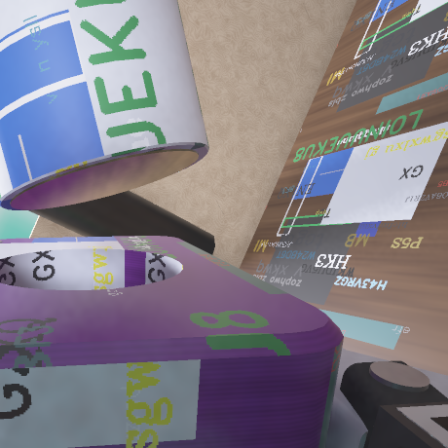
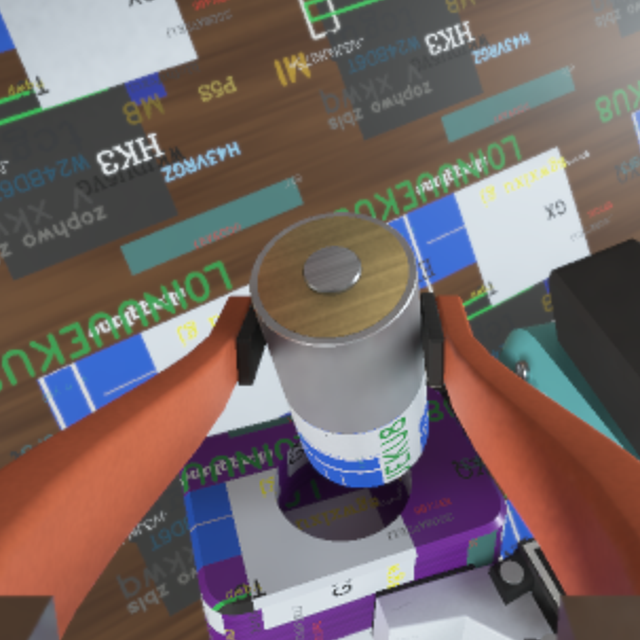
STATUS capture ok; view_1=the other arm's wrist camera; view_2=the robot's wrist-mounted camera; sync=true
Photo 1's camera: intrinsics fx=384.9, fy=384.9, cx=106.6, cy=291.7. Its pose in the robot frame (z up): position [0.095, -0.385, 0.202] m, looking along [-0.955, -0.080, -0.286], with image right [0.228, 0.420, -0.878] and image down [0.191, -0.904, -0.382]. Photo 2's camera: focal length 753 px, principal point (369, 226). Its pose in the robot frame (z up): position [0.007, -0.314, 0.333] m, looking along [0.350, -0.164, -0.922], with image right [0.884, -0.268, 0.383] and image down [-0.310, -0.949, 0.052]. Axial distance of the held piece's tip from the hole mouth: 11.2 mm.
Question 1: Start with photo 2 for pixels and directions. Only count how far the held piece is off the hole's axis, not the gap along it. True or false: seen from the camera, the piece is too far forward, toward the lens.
False
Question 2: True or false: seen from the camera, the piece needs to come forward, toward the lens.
True
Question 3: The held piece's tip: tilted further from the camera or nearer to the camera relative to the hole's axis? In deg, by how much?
Further, 16°
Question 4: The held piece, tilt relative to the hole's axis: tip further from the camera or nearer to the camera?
Further
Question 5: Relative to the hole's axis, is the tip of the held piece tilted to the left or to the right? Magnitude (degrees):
Right, 6°
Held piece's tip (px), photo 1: (104, 184)
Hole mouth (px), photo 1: (83, 264)
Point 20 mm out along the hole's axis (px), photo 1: (80, 114)
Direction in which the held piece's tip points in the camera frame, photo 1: [0.25, 0.96, 0.11]
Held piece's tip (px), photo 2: (364, 425)
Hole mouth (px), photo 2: (342, 480)
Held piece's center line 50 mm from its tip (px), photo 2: (332, 272)
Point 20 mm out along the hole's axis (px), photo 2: (340, 410)
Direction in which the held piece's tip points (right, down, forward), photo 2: [0.09, 0.66, 0.74]
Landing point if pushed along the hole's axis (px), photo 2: (364, 463)
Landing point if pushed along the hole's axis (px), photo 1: (104, 272)
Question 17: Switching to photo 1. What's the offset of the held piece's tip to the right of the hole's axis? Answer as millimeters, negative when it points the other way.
2.9
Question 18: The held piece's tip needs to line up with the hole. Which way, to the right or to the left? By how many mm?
Left, 2.9 mm
